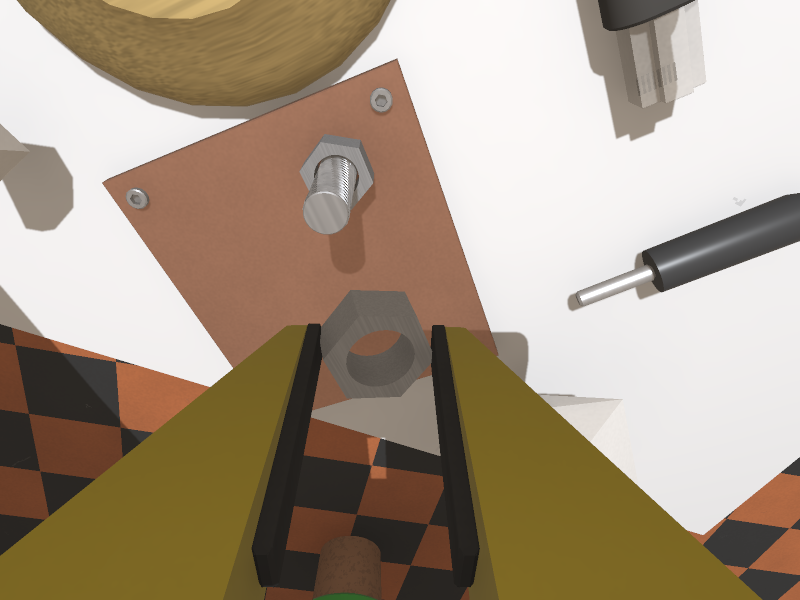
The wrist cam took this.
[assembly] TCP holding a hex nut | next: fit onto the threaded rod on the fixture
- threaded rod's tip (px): (325, 214)
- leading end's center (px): (371, 329)
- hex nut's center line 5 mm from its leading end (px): (378, 350)
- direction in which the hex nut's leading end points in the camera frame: [-0.23, -0.50, 0.83]
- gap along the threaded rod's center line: 22 mm
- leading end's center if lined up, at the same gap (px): (307, 276)
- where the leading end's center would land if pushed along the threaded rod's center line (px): (375, 259)
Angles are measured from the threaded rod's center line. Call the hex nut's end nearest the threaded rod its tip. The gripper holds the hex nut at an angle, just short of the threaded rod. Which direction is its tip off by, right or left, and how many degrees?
Left, 12 degrees
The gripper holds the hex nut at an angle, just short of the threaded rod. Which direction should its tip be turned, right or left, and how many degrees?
Right, 12 degrees
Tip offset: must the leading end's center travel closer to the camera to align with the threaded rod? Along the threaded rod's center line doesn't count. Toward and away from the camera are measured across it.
yes
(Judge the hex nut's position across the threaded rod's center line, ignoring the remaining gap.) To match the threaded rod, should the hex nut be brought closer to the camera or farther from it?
Closer
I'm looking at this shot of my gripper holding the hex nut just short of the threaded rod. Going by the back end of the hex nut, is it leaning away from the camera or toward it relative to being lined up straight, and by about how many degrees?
Toward the camera, 3°
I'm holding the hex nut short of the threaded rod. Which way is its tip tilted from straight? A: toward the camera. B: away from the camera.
B
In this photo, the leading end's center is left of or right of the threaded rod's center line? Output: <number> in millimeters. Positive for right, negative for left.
10
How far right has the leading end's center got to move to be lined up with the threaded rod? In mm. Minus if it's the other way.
-10
